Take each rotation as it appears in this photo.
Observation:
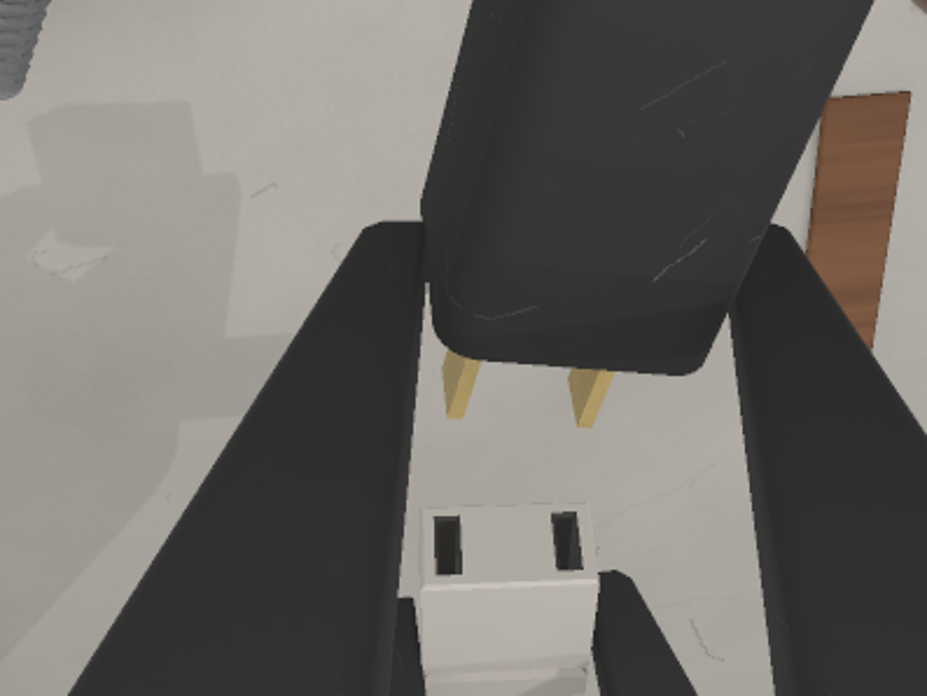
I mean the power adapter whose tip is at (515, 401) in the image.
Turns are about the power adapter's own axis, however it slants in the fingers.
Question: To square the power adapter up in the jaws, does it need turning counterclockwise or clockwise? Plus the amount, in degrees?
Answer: clockwise, 8 deg
